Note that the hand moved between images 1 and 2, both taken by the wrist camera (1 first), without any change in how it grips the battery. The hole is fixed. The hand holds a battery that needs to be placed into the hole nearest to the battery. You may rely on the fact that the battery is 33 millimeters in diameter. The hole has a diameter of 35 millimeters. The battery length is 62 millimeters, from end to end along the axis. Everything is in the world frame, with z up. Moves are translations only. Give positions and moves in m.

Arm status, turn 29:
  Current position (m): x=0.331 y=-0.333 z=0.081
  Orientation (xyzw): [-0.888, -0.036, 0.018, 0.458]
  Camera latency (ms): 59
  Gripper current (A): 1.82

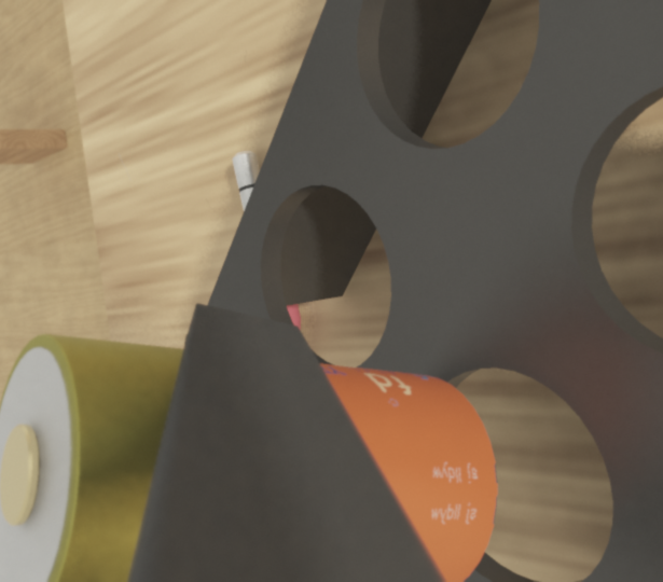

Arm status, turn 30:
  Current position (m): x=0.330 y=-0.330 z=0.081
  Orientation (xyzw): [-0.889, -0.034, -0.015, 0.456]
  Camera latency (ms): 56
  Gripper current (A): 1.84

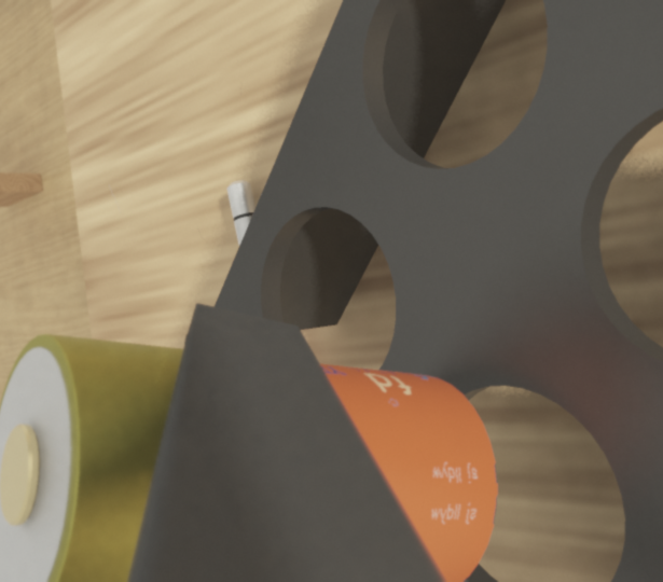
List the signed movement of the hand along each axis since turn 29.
x=-0.001 y=0.003 z=0.000
